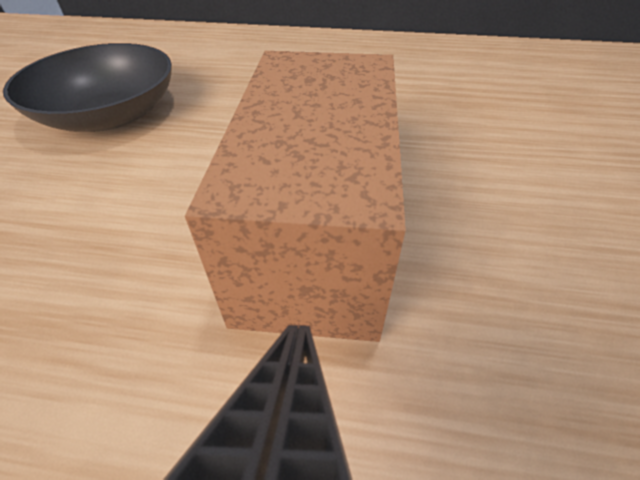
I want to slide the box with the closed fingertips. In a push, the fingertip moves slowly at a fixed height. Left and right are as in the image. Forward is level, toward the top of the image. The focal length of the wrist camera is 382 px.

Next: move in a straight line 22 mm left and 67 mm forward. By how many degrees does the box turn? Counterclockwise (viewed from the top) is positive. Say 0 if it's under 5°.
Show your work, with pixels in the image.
The push goes from (298, 335) to (254, 199).
In the image, it goes mostly up.
The center of mass is at (316, 181). Projected to the push's height, it's at (315, 154).
The push's line passes left of the center of mass.
Pushing up, left of the center of mass, turns it clockwise.
Answer: -14
